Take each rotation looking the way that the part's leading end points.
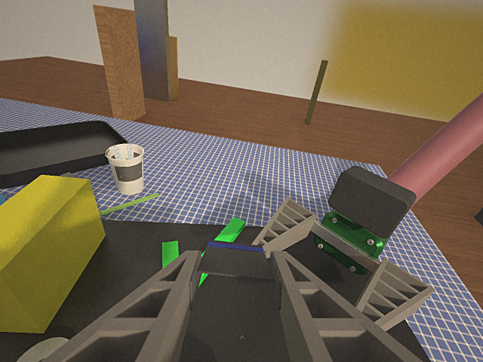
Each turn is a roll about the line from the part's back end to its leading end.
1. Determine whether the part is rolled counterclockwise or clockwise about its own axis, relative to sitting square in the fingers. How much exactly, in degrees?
7° clockwise
